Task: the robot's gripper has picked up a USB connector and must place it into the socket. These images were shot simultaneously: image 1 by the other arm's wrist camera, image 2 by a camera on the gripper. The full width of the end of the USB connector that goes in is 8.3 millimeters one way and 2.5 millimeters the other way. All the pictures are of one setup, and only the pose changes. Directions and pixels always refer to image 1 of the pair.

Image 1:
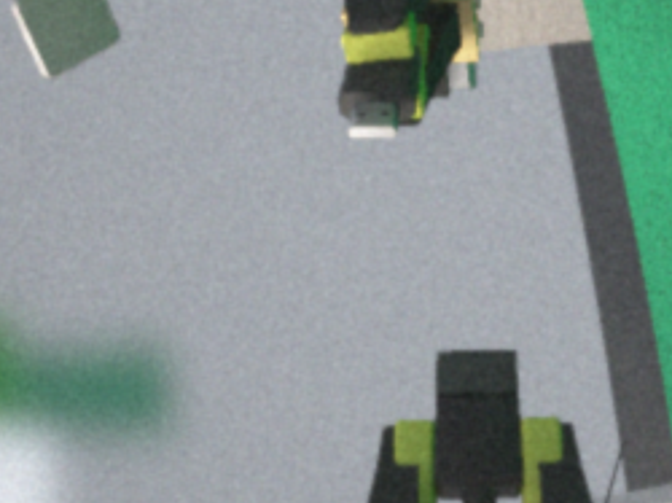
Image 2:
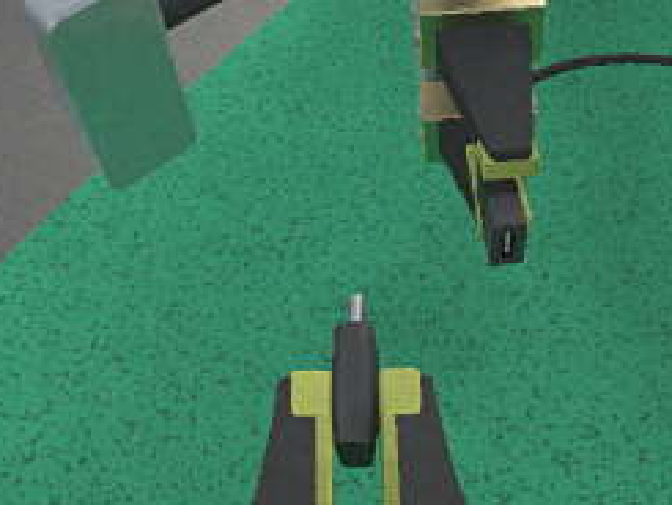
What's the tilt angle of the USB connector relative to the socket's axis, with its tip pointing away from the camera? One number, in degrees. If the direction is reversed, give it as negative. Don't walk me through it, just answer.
3
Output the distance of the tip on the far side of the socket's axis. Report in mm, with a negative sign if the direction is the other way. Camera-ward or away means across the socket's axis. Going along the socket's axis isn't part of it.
-28.7
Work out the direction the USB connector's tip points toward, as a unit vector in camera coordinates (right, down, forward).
[0.01, 0.69, -0.72]
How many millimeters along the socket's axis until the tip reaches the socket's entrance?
23.8 mm

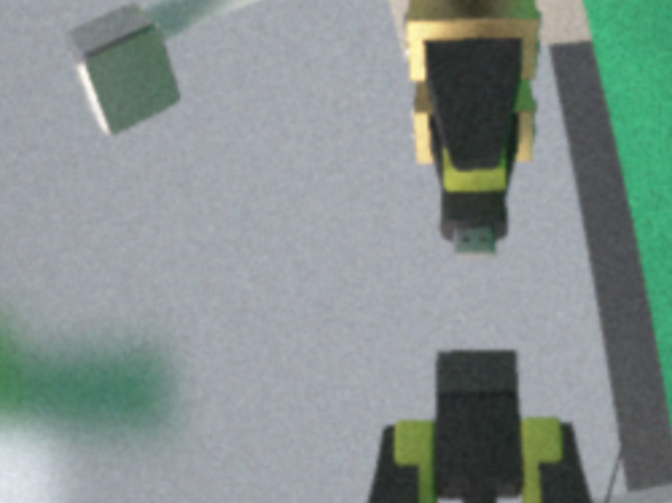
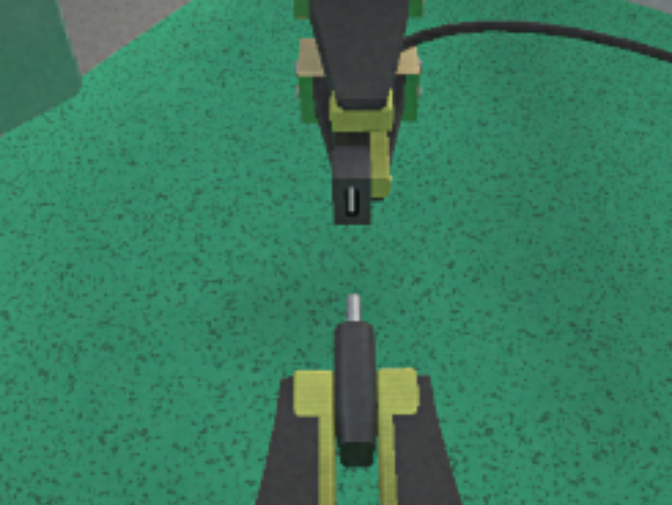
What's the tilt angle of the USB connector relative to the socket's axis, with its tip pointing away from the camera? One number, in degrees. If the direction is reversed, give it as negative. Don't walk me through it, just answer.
0
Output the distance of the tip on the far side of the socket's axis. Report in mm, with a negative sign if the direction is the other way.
0.0
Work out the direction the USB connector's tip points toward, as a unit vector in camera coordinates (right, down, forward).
[0.02, 0.66, -0.75]
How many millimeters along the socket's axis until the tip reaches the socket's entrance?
24.2 mm

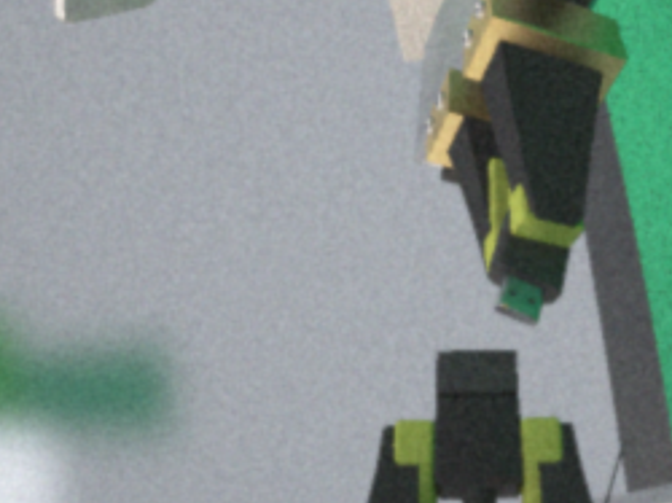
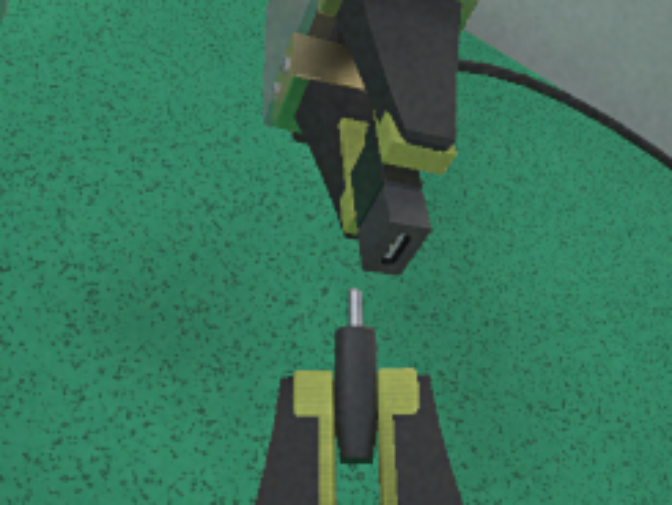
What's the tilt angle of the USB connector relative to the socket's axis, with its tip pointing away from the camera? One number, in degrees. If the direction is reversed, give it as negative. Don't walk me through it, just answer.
-1
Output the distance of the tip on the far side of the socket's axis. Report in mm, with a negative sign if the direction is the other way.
-5.1
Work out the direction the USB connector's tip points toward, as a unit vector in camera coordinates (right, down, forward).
[-0.23, 0.64, -0.73]
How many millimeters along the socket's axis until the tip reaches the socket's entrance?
5.7 mm

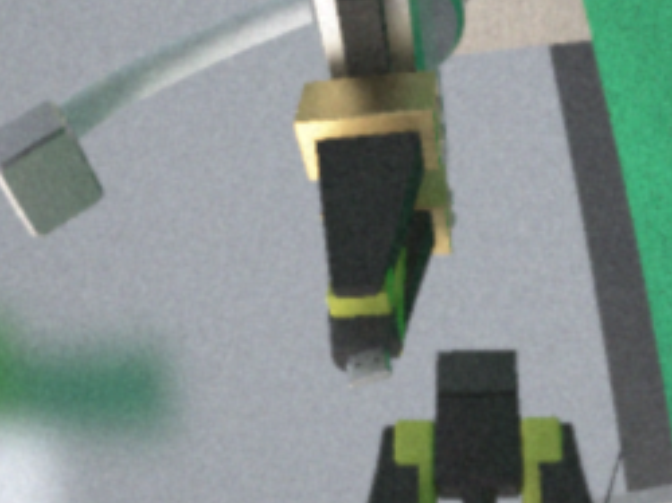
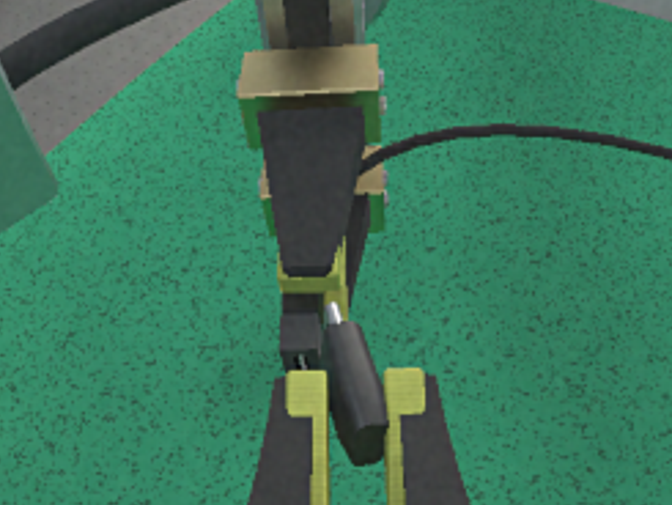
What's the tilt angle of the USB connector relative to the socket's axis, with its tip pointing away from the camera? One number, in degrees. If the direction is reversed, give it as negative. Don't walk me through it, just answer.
-15
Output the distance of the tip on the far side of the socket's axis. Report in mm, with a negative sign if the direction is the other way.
9.0
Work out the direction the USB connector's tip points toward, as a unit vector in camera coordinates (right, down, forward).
[0.22, 0.45, -0.86]
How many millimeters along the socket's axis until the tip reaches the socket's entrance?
1.2 mm

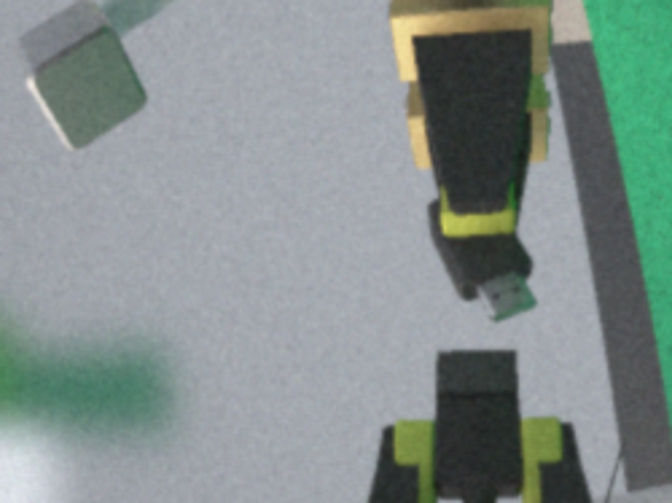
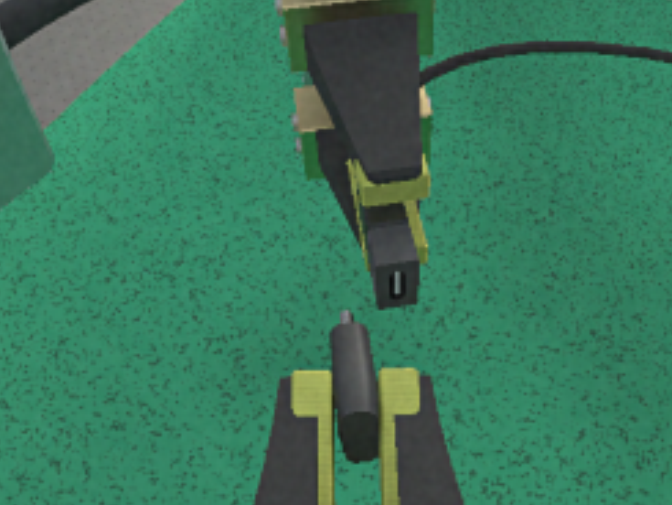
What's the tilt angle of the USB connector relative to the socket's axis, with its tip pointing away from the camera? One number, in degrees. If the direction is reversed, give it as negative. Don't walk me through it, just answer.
3
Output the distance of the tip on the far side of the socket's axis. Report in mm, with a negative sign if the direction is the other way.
-9.3
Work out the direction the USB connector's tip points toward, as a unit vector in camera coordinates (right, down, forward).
[0.38, 0.64, -0.67]
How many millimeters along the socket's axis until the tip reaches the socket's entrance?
3.2 mm

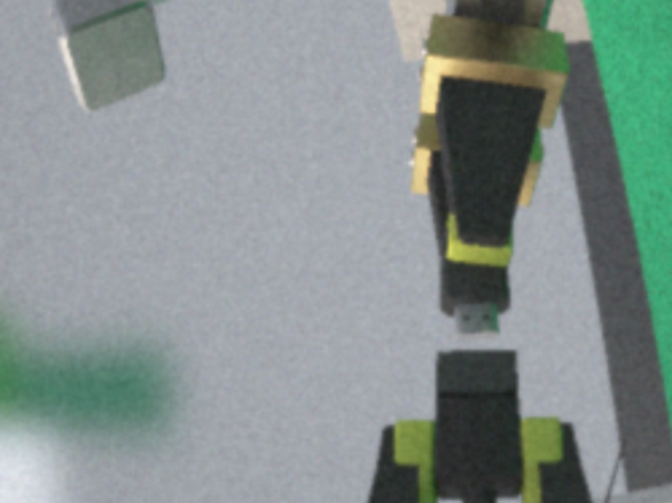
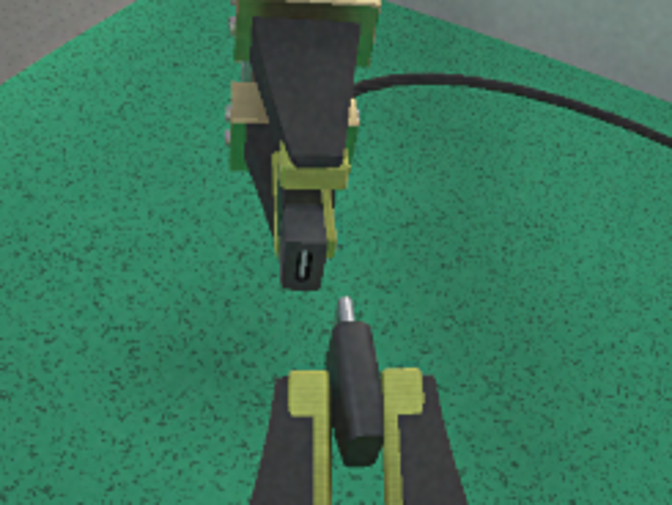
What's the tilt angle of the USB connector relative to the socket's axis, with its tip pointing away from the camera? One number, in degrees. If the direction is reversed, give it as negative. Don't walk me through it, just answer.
0
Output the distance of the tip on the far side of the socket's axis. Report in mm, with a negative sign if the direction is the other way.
5.9
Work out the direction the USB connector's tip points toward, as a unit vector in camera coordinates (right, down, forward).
[0.05, 0.66, -0.75]
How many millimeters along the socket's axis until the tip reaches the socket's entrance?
9.8 mm
